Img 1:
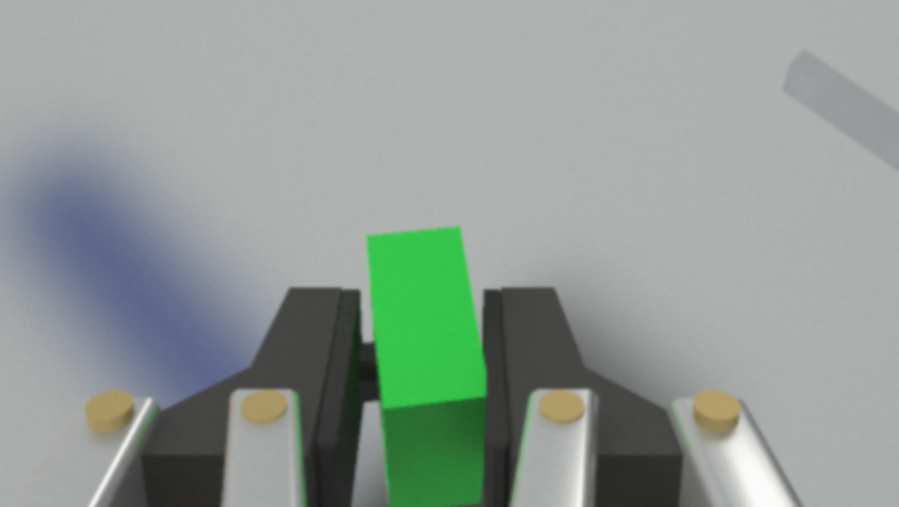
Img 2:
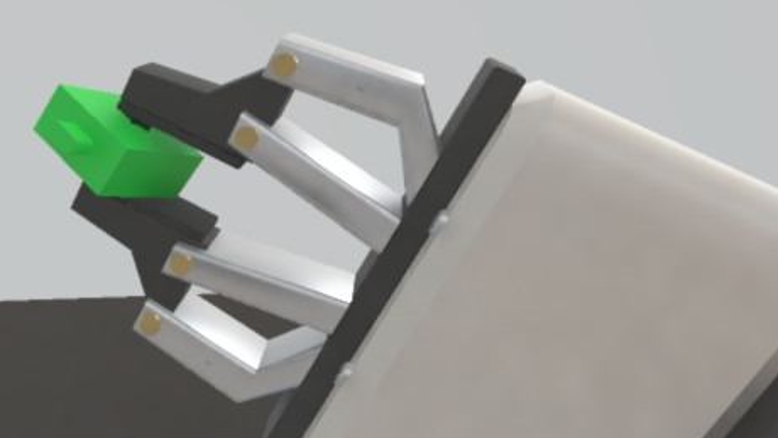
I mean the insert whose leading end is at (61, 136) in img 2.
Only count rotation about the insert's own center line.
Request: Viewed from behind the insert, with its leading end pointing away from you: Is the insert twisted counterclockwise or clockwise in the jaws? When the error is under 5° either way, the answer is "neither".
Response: Counterclockwise
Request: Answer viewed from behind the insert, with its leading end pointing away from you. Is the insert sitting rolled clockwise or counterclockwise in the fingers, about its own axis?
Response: Counterclockwise
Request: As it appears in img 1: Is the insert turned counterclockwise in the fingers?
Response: Yes
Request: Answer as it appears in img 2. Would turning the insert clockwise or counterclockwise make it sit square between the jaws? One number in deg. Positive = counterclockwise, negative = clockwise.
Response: 8
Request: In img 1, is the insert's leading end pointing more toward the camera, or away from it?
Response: Away
